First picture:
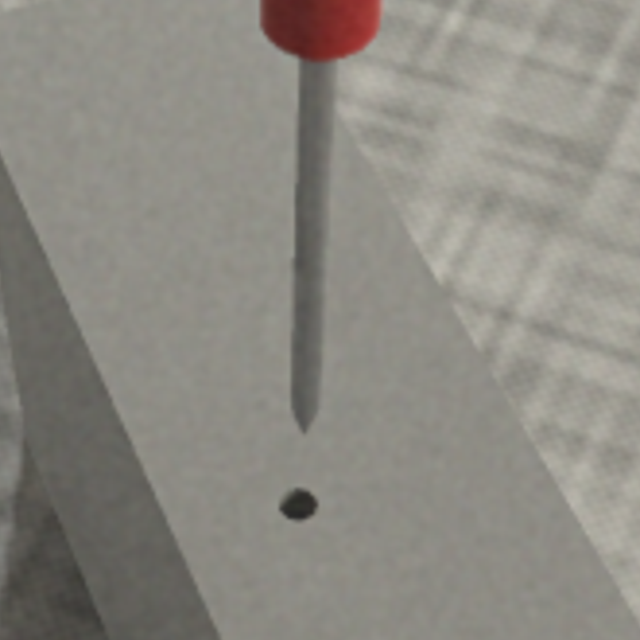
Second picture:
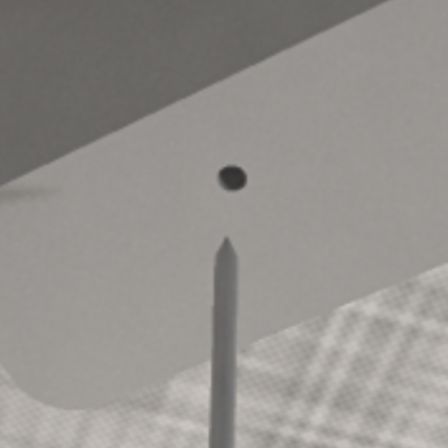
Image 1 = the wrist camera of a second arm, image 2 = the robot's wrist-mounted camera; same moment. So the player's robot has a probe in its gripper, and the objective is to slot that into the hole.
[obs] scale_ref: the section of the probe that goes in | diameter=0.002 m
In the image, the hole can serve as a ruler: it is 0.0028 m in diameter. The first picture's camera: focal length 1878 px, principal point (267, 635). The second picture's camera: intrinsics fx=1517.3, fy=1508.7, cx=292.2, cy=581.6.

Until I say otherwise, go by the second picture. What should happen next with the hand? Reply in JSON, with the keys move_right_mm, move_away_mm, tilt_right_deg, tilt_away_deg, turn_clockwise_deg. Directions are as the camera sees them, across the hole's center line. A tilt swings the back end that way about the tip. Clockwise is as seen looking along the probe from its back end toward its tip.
{"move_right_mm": 0.4, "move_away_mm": -0.3, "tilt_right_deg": 0, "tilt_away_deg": 0, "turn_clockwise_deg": 0}

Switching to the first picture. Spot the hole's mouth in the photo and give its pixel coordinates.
(298, 504)

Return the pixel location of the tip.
(304, 432)

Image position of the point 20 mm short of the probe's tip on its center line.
(312, 222)

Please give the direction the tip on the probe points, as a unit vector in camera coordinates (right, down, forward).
[-0.01, 0.51, 0.86]

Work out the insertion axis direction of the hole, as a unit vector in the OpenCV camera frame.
[-0.01, 0.51, 0.86]

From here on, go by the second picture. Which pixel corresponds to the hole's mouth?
(232, 178)

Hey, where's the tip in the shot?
(226, 238)

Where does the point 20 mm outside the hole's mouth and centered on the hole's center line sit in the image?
(229, 312)

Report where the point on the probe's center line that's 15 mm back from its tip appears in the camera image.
(224, 345)

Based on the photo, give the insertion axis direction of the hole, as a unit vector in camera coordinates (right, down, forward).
[-0.02, -0.74, 0.67]

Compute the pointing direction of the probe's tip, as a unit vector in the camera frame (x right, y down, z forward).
[-0.02, -0.74, 0.67]

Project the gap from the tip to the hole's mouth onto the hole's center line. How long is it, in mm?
9.0 mm

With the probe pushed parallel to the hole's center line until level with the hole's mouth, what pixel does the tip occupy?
(228, 181)

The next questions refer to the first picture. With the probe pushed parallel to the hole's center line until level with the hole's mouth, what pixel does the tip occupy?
(301, 509)
